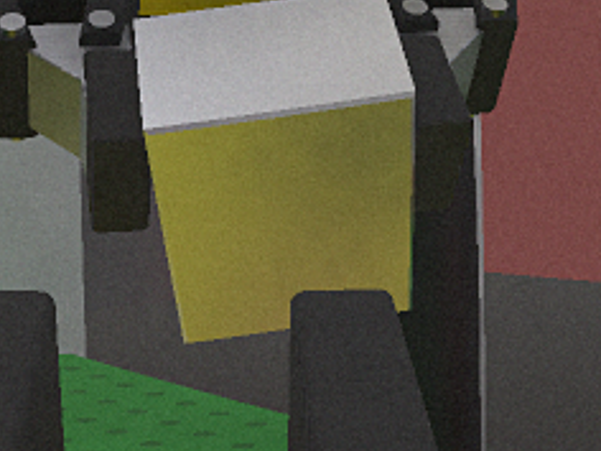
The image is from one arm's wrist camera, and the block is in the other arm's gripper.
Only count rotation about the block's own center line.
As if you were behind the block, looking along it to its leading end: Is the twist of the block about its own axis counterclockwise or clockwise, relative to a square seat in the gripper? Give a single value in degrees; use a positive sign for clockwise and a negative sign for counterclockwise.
9
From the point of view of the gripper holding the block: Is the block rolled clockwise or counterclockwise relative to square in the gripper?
clockwise
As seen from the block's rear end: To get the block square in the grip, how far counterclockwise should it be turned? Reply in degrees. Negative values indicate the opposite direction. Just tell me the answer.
9
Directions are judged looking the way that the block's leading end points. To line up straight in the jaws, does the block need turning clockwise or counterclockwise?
counterclockwise
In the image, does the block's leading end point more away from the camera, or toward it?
toward
